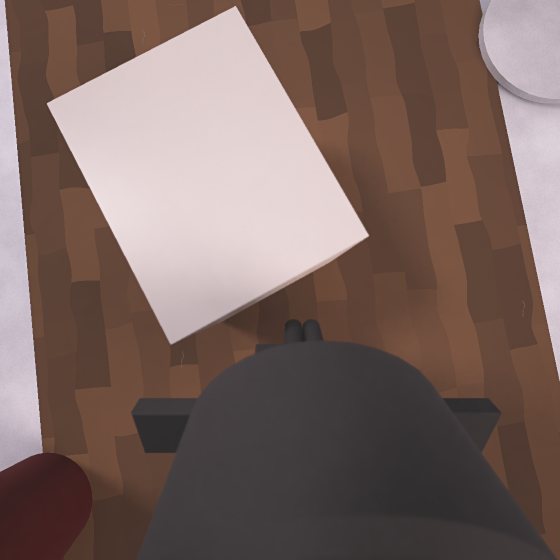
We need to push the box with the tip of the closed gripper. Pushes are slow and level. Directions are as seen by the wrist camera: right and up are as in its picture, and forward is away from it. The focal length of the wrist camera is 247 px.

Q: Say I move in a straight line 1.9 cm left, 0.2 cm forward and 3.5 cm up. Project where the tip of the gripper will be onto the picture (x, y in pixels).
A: (262, 265)

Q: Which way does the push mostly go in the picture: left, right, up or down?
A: up

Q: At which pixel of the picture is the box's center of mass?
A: (226, 204)

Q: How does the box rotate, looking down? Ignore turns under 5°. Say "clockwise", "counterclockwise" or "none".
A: none
